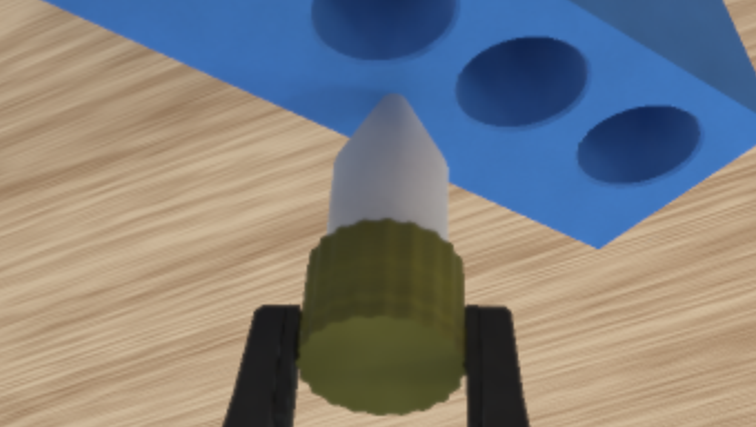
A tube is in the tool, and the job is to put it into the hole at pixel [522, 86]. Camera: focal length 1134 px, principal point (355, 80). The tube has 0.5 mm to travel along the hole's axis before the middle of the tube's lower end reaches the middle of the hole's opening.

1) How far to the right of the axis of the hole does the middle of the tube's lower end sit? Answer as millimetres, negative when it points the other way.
-17.4
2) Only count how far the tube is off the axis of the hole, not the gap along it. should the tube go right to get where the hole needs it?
yes
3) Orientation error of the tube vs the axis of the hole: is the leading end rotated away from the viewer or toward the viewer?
away
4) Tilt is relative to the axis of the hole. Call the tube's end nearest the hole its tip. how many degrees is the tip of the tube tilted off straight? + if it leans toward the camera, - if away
-8°
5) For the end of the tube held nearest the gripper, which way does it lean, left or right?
left
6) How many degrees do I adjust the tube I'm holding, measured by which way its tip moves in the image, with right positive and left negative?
-7°
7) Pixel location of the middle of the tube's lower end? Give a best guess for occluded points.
(393, 103)
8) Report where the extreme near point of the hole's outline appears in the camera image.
(515, 41)
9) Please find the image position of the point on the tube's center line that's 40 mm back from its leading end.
(381, 350)
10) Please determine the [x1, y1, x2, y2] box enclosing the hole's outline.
[456, 39, 588, 129]
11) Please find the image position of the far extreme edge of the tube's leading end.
(396, 113)
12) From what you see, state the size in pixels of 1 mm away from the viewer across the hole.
4.8
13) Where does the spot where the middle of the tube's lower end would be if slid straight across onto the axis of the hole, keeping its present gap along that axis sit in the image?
(522, 89)
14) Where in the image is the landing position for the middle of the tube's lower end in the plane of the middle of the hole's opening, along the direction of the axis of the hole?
(393, 100)
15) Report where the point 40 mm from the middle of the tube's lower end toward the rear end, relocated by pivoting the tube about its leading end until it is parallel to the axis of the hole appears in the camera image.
(434, 372)
